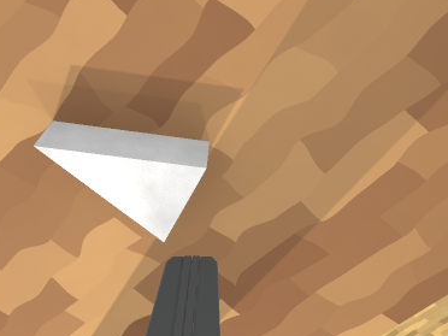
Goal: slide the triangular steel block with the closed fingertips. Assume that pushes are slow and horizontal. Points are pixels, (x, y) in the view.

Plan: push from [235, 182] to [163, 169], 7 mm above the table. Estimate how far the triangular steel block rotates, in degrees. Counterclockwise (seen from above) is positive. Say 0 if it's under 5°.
0
